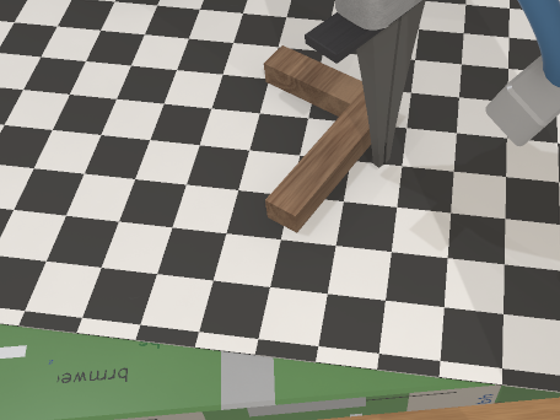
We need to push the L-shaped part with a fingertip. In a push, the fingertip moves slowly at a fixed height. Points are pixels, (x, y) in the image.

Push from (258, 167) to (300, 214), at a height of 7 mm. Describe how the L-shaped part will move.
It slides, and turns counterclockwise by about 15° (seen from above).
